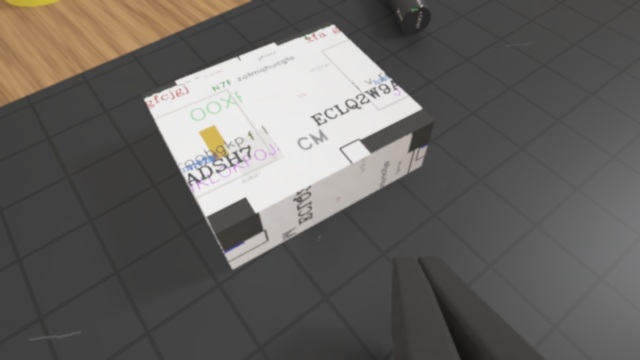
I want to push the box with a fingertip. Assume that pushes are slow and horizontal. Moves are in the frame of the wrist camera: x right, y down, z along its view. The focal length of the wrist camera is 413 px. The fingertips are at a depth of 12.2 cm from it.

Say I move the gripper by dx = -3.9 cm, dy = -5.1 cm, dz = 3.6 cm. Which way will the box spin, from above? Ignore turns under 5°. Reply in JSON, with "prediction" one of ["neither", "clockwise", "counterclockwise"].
{"prediction": "neither"}

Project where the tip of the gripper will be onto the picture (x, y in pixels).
(293, 133)

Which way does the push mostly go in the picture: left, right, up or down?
up

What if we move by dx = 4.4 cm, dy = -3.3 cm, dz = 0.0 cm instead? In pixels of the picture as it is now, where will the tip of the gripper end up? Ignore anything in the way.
(565, 181)
